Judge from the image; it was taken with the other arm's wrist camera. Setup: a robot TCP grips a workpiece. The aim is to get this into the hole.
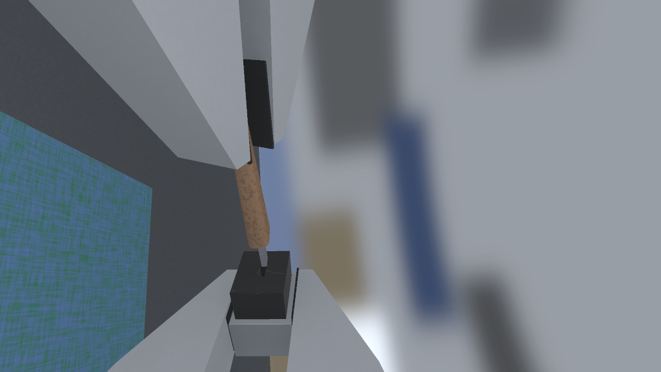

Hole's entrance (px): [262, 270]
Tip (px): [264, 262]
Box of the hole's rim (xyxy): [257, 265, 266, 276]
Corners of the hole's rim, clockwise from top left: [259, 265], [266, 265], [264, 276], [257, 276]
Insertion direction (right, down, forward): [0.00, 0.87, 0.50]
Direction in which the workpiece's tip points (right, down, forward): [0.05, 0.87, 0.49]

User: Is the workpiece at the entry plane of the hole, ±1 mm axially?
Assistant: No
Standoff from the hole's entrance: 3 mm
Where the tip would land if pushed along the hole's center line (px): [265, 270]
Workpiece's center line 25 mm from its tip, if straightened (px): [253, 180]
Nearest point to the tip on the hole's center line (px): [260, 262]

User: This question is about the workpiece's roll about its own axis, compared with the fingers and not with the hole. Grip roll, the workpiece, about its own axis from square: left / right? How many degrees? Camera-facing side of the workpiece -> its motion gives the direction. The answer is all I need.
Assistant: Right, 29.7°

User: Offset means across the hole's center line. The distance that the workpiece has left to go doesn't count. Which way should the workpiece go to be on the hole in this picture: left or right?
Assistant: left

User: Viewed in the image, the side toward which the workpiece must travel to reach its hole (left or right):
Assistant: Left

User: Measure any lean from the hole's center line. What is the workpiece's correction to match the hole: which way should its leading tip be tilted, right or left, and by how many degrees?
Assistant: Left, 2.8 degrees

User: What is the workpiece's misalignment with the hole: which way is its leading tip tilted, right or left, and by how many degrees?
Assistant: Right, 2.8 degrees

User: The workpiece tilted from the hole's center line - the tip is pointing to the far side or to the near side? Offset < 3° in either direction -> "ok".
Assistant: ok

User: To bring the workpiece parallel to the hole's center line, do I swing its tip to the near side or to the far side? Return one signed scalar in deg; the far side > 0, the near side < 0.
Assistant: 1.0
